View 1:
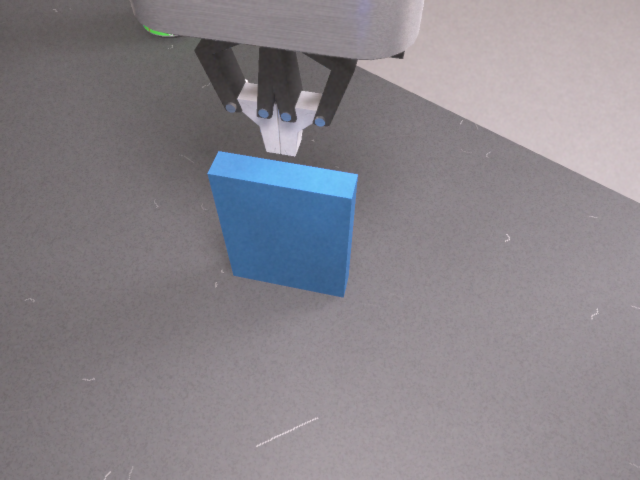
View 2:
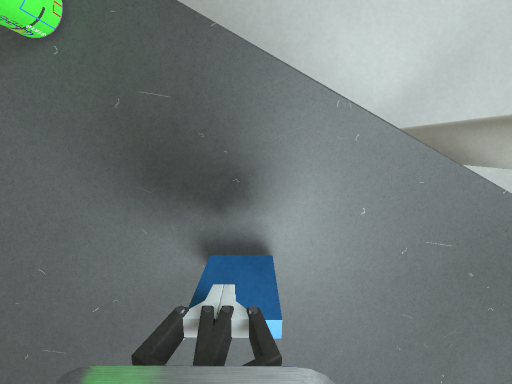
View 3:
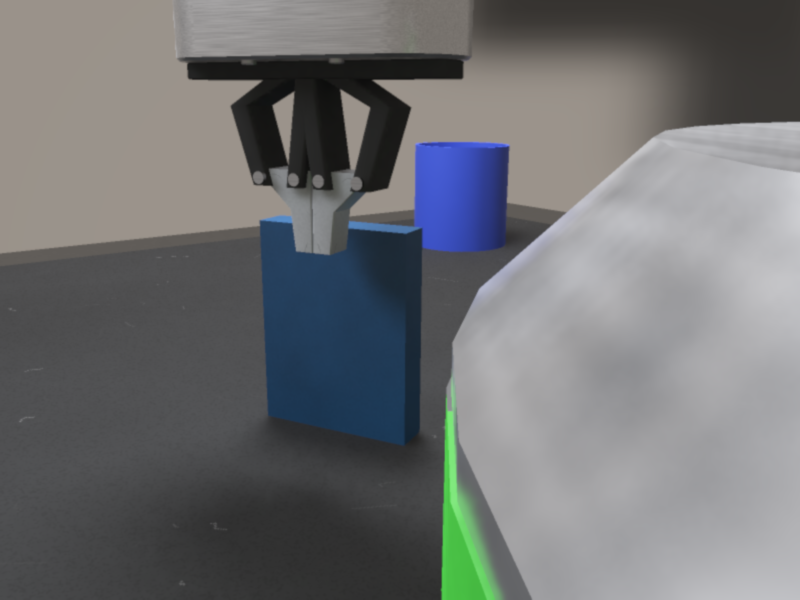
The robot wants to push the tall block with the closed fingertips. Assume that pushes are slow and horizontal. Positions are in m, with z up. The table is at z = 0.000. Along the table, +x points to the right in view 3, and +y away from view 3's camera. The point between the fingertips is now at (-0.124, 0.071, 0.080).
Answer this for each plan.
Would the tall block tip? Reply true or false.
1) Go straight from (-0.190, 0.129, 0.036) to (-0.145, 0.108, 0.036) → false
